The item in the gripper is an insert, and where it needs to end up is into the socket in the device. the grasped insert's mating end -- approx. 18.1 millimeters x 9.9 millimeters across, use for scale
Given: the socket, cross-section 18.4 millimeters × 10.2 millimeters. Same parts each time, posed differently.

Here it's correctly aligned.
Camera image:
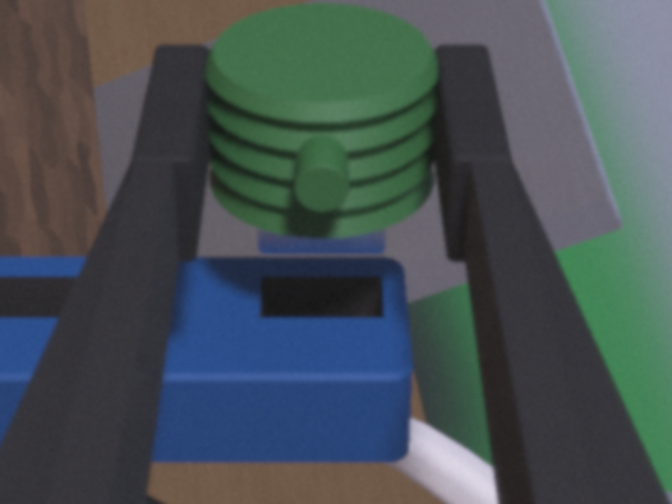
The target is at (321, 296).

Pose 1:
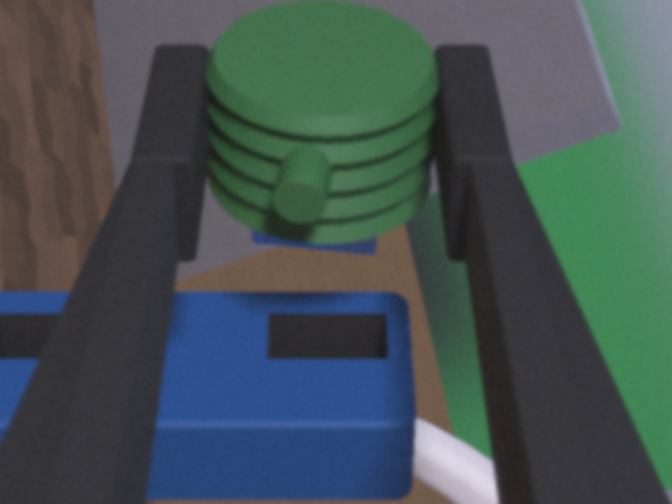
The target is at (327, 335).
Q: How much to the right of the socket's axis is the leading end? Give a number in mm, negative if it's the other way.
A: -1.4
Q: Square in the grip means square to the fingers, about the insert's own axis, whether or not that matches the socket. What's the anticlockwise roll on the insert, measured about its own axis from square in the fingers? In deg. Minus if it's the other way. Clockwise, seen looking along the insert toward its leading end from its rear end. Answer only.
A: -7
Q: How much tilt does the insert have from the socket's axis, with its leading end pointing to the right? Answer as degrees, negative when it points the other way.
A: -1
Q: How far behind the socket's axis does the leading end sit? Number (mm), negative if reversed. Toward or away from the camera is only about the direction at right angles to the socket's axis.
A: 2.9
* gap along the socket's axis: 18.6 mm

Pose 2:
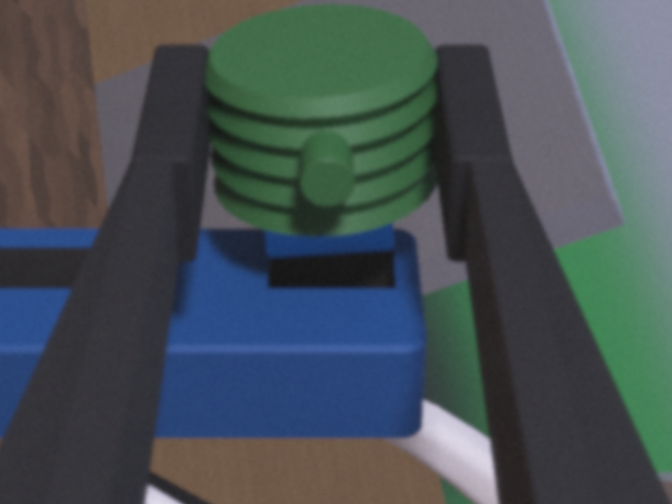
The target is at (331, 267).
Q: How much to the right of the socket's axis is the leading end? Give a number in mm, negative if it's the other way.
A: -0.4
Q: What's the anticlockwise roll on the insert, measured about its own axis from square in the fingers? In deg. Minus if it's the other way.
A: 2
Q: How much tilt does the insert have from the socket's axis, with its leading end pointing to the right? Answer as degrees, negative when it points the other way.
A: 3
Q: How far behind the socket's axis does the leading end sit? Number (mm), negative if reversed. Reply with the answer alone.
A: 2.7
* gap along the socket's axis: 3.7 mm

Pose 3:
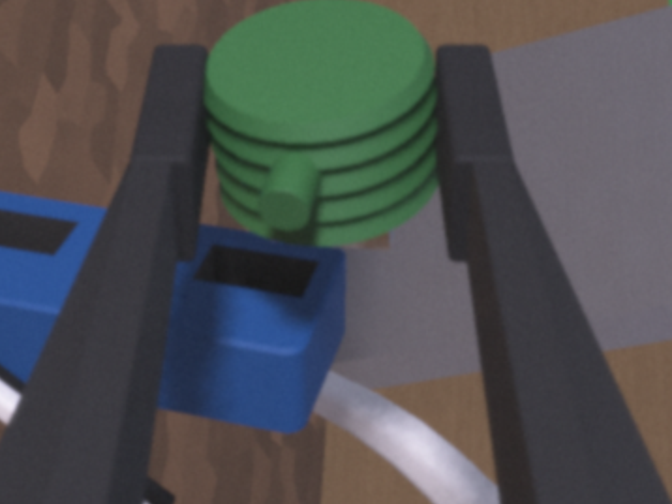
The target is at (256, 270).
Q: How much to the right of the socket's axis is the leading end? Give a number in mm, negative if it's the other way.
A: 12.5
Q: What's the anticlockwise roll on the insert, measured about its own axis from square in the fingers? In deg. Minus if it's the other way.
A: -13
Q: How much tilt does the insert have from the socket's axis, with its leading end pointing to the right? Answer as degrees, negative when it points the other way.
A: 6
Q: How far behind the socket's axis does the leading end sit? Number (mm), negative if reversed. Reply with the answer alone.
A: -12.1
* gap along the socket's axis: 16.8 mm

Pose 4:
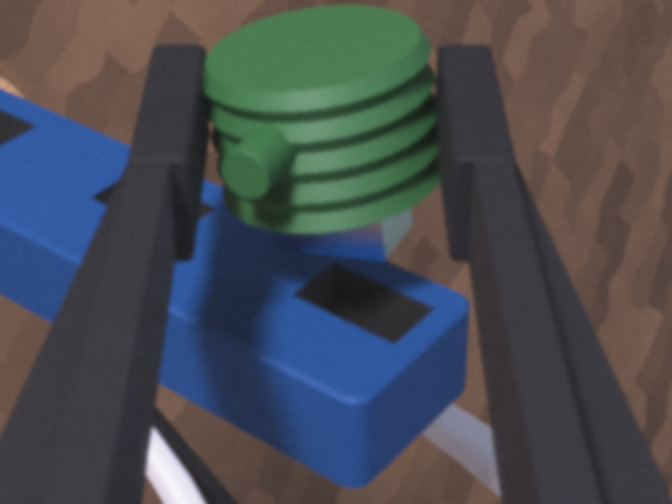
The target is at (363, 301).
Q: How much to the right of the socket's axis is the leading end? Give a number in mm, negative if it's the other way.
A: -2.9
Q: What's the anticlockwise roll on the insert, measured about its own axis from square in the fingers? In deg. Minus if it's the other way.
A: -26
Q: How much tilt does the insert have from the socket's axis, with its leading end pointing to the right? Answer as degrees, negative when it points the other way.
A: 8
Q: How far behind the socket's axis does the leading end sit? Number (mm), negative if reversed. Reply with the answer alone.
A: 4.1
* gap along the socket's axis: 8.3 mm

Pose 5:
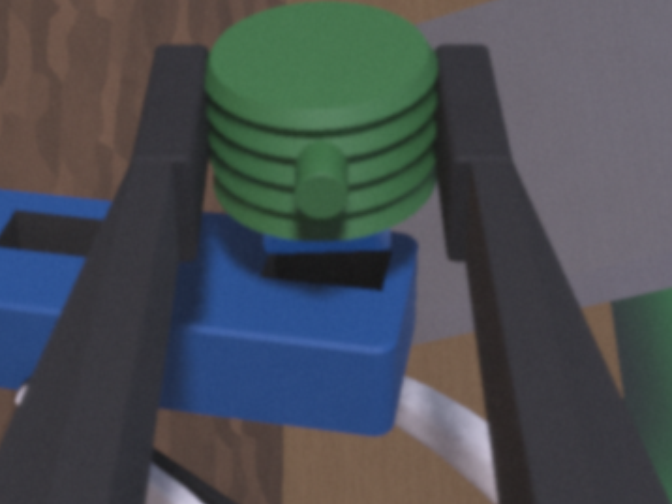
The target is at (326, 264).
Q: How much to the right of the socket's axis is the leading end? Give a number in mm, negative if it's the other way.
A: 0.1
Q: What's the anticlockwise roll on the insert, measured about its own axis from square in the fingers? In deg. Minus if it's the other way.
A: 0
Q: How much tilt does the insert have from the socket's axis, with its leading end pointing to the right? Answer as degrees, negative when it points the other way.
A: 2
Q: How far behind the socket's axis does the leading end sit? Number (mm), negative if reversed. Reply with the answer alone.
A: -1.7
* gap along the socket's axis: 7.1 mm

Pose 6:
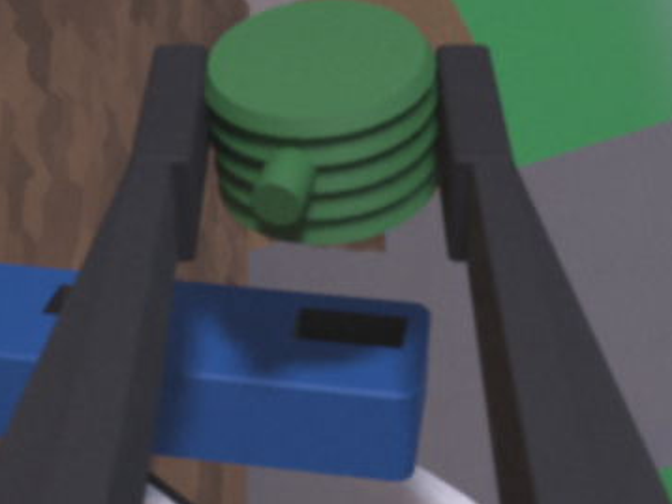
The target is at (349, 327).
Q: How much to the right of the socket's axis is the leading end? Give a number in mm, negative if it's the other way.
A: -2.8
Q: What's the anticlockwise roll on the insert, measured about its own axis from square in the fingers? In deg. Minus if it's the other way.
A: -15
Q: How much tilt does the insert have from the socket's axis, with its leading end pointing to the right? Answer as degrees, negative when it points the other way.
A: 6
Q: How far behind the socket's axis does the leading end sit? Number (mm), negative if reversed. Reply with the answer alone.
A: -16.7
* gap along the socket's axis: 26.9 mm
